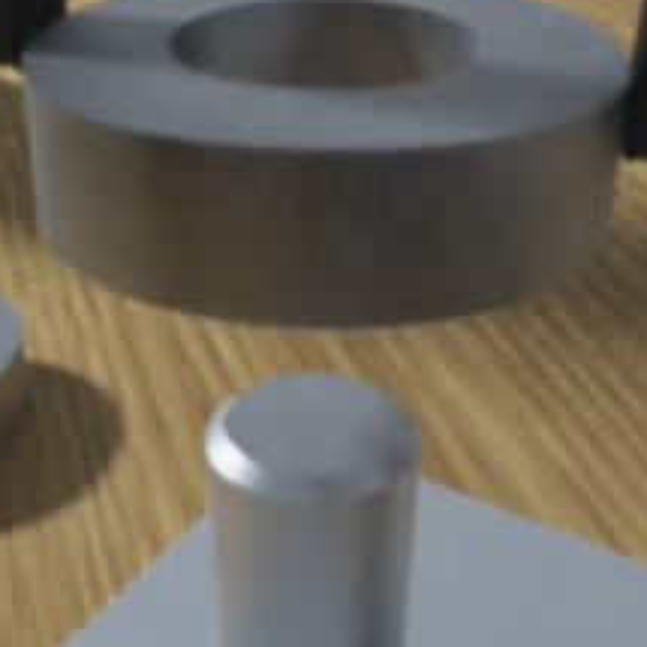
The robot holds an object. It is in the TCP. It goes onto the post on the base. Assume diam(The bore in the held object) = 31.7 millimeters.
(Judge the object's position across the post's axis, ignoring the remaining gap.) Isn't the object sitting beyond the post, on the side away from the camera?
Yes

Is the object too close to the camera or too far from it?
Too far

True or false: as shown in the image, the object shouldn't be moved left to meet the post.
False

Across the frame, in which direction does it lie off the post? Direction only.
right
